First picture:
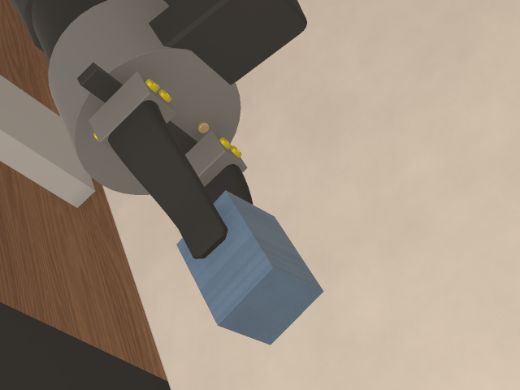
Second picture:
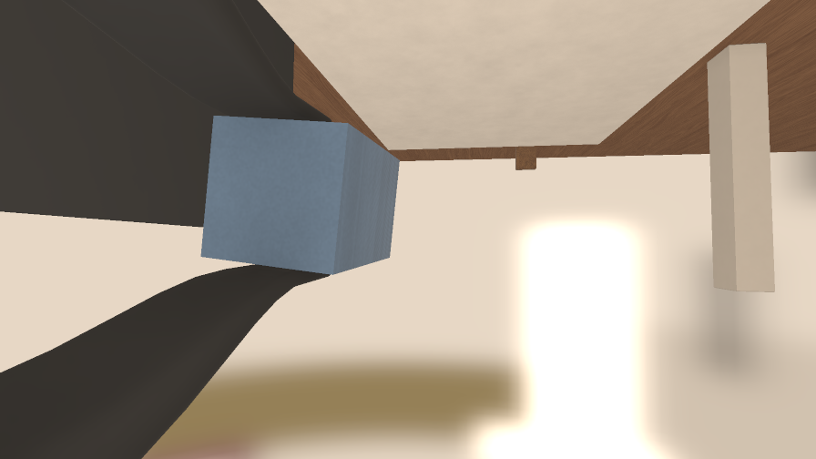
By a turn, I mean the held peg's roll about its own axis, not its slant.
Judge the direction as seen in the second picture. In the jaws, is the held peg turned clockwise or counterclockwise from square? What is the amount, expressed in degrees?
6.0° clockwise
